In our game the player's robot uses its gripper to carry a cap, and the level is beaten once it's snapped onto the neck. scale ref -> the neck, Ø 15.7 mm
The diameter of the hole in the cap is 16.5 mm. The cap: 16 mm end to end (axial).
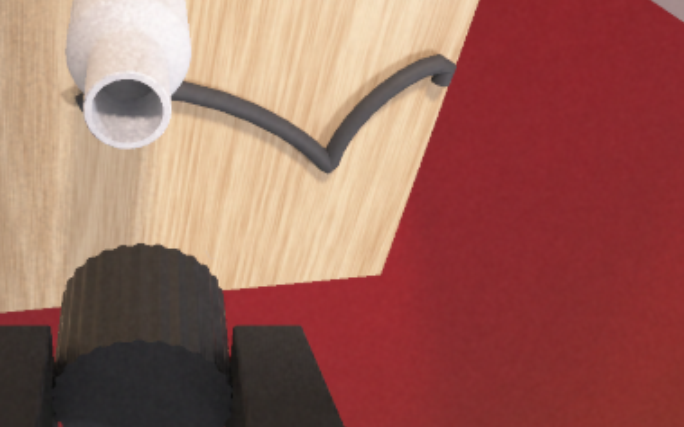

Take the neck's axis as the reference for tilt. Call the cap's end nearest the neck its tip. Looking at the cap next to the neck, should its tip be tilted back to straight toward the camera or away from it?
Its tip should be tilted back away from the camera.
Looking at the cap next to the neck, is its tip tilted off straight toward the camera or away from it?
Its tip is tilted off toward the camera.
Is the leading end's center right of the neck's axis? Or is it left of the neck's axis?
Right
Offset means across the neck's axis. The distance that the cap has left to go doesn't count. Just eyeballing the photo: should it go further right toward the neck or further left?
It should go further left.
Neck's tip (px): (127, 111)
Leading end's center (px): (143, 305)
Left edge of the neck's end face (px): (82, 111)
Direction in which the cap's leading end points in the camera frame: [0.01, -0.61, 0.79]
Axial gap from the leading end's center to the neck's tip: 5.12 cm
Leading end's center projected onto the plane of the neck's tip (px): (141, 112)
